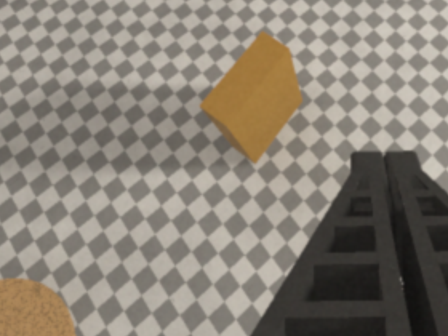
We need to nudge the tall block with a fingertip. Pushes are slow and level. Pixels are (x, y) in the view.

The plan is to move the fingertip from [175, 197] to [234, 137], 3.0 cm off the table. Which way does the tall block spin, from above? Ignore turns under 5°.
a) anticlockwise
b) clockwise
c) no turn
c
